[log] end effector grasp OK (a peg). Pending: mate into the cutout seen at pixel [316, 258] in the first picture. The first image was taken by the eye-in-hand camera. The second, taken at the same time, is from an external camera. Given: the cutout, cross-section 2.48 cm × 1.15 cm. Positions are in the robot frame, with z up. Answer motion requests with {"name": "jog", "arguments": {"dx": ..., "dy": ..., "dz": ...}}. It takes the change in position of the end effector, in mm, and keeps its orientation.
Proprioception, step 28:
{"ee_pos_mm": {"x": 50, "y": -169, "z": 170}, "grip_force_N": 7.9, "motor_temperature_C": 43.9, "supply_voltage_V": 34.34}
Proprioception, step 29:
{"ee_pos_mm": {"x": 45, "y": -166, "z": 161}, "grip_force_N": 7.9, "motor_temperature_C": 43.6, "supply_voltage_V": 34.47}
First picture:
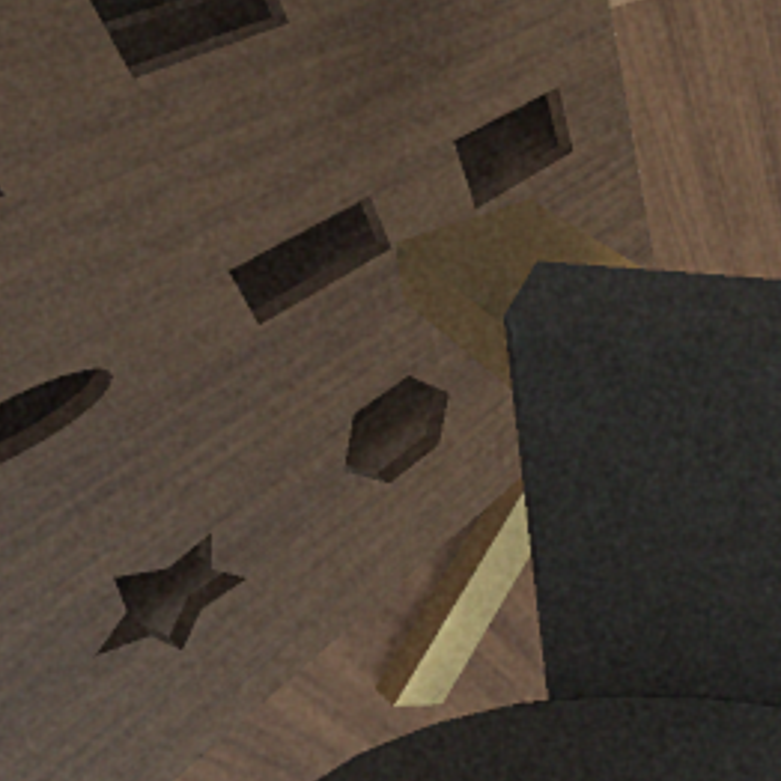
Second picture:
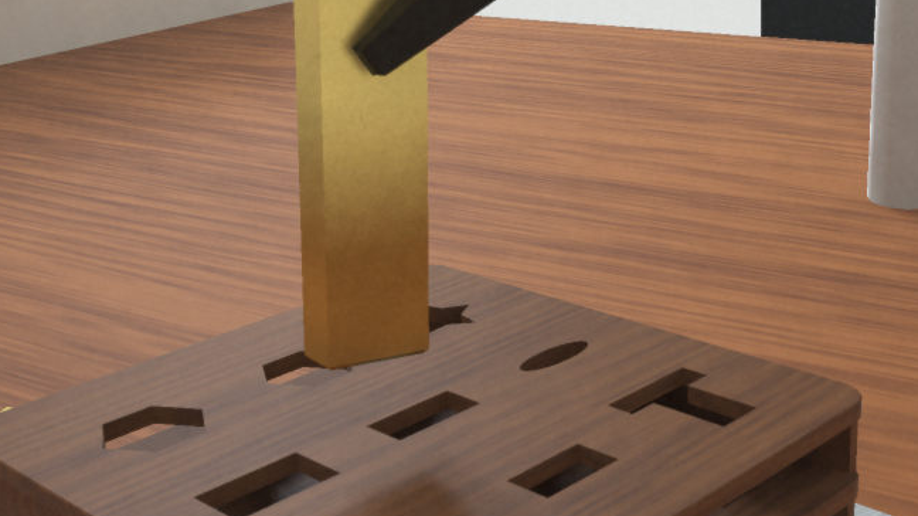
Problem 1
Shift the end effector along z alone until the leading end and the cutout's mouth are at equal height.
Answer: {"name": "jog", "arguments": {"dx": 0, "dy": 0, "dz": -20}}

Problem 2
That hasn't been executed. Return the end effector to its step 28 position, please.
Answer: {"name": "jog", "arguments": {"dx": 5, "dy": -3, "dz": 9}}

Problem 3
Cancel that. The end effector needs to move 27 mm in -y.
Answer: {"name": "jog", "arguments": {"dx": 0, "dy": -27, "dz": 0}}
